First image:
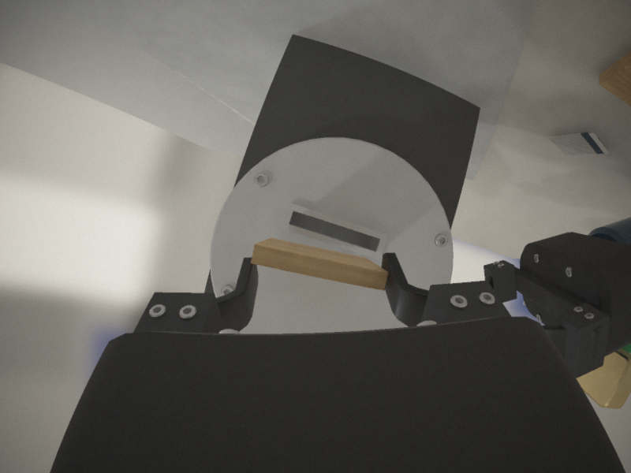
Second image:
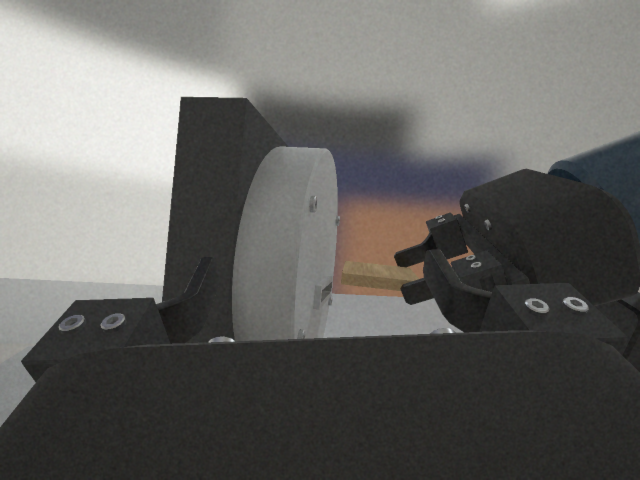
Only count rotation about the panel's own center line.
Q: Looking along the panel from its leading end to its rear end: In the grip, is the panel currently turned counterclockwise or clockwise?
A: Counterclockwise
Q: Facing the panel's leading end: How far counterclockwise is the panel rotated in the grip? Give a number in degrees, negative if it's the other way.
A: +14
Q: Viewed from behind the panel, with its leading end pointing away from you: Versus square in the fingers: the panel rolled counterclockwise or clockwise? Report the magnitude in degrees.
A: 14° clockwise
